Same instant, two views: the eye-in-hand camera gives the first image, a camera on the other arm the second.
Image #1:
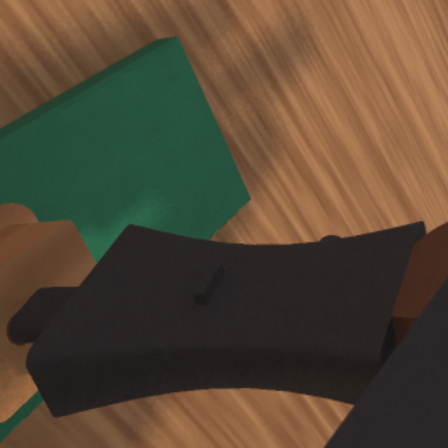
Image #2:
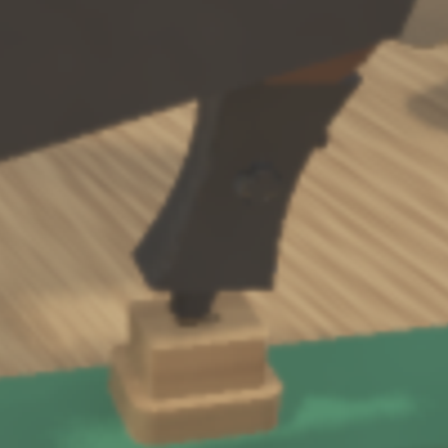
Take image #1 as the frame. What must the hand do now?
Swing the grasped insert's tail end 15.4° towards the camera, pivoting on its tip. Twist it 5.5° clockwise, as seen from its tail end. Shift the grasped insert 1.3 mm away from the camera. Then guide it straight in.
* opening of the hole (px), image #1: (36, 315)
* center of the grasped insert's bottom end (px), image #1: (29, 314)
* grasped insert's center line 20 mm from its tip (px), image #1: (256, 312)
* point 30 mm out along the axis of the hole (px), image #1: (328, 304)
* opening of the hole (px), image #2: (197, 318)
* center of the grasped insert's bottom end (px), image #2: (188, 310)
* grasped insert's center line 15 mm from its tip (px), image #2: (227, 206)
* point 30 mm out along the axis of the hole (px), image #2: (214, 73)
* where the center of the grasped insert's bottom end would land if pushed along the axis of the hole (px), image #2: (187, 315)
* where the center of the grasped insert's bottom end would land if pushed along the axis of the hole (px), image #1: (23, 314)
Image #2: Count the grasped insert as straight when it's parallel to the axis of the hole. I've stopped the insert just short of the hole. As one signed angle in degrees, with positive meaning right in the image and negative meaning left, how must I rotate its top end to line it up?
-13.7°
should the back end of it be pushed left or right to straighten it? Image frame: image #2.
left
